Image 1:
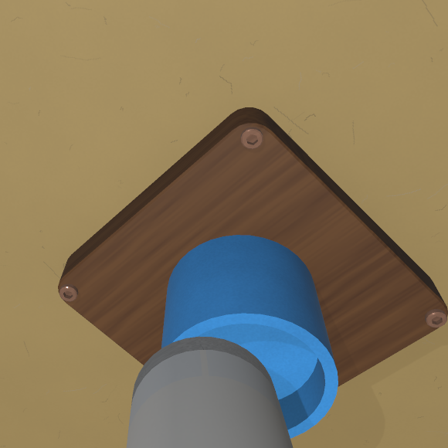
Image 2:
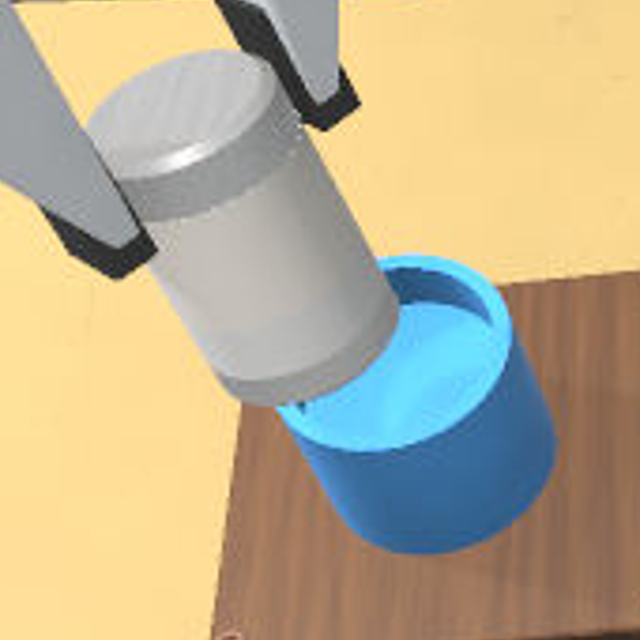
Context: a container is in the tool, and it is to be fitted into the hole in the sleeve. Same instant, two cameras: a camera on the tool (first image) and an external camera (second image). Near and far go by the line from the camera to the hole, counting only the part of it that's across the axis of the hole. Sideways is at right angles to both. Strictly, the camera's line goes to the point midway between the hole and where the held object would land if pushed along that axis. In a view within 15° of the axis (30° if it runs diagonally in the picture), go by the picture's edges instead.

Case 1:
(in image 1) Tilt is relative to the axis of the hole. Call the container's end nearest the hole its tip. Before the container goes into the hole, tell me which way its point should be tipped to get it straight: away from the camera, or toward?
Toward
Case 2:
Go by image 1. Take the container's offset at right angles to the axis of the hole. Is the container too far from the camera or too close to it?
Too close to the camera, by 5.0 mm.
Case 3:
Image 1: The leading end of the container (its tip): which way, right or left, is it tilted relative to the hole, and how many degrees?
Left, 4°
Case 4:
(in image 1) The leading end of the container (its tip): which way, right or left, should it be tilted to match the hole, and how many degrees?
Right, 4°
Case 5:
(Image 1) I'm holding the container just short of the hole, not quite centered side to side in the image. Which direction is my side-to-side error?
Leftward.
